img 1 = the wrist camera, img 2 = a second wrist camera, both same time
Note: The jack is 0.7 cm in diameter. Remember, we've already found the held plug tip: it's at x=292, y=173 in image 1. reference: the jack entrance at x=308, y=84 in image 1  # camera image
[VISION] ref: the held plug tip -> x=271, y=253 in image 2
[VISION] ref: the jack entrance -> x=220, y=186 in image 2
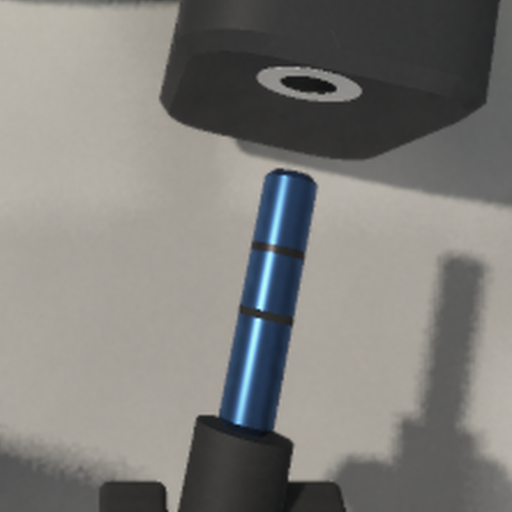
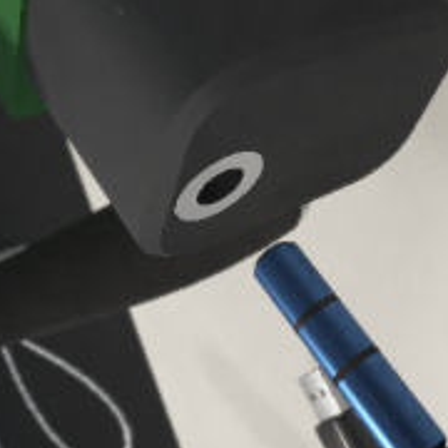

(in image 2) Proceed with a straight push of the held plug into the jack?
Yes. It's lined up and straight, so push it straight in.
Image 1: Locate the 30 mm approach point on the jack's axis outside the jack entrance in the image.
x=263, y=330
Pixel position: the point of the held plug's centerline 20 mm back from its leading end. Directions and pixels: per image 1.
x=261, y=341
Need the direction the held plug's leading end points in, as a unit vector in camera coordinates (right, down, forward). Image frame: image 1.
[0.22, -0.96, 0.17]
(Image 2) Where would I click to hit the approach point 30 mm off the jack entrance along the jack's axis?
x=364, y=379
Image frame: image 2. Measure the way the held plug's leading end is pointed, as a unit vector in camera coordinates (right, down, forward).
[-0.63, -0.70, 0.35]
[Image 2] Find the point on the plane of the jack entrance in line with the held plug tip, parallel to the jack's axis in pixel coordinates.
x=220, y=186
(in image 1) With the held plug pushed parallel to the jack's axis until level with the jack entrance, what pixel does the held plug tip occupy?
x=308, y=85
